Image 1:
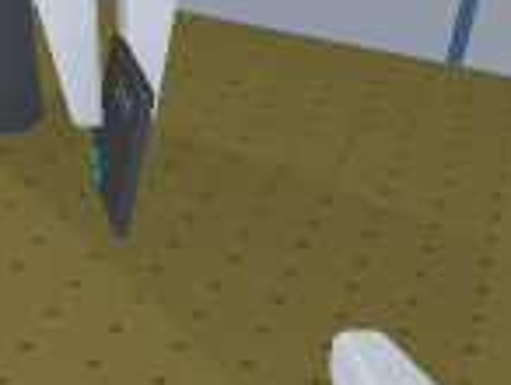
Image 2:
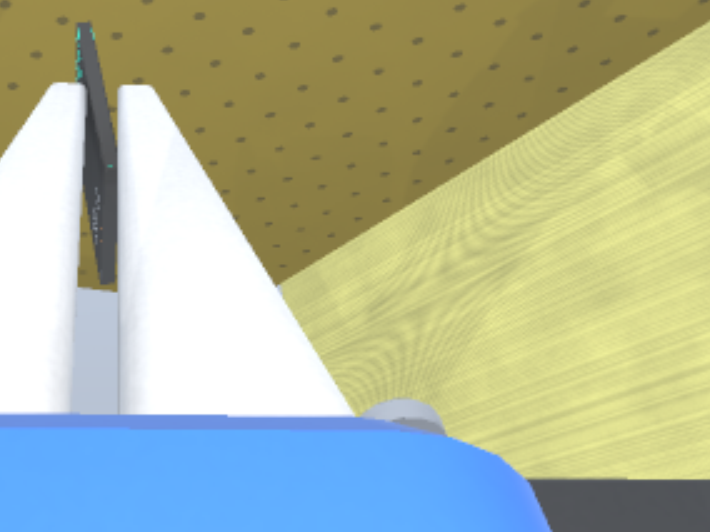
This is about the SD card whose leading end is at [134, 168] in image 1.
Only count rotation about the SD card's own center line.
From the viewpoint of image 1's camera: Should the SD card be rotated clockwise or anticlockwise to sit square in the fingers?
anticlockwise
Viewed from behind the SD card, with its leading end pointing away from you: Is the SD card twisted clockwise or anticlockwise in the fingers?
anticlockwise
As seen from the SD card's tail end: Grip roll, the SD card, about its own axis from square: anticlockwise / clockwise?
anticlockwise
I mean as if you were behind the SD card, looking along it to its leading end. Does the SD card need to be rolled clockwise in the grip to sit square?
yes
